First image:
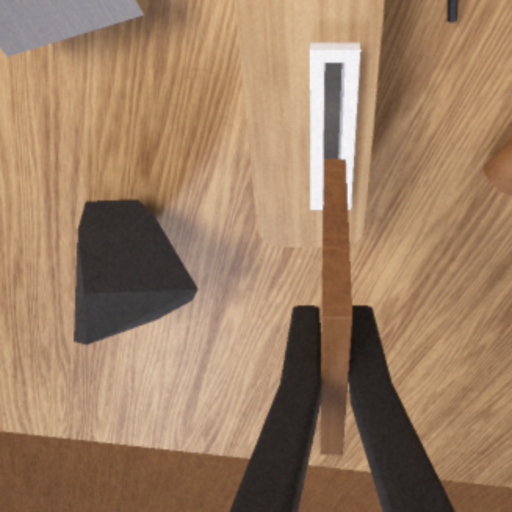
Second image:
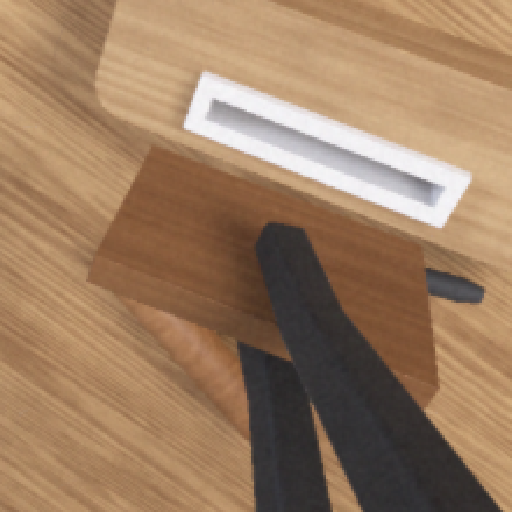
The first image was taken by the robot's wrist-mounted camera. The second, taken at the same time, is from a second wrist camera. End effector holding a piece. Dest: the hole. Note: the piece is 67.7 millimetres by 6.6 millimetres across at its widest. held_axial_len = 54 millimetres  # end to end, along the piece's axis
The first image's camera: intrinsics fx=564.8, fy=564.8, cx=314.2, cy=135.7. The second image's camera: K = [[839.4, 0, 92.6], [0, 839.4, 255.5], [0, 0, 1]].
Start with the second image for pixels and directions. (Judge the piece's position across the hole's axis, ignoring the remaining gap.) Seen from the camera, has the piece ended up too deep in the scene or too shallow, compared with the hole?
Too shallow

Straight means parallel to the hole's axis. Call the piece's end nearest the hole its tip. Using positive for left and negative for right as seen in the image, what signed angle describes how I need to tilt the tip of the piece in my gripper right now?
-2.2°

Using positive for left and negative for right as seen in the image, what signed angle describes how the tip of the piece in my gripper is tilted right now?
2.2°

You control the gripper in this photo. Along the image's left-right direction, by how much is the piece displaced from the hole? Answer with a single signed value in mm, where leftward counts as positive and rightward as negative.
+7.1 mm

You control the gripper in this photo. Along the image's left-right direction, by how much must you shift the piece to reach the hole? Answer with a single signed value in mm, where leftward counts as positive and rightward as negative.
-7.1 mm

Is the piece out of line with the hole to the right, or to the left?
left
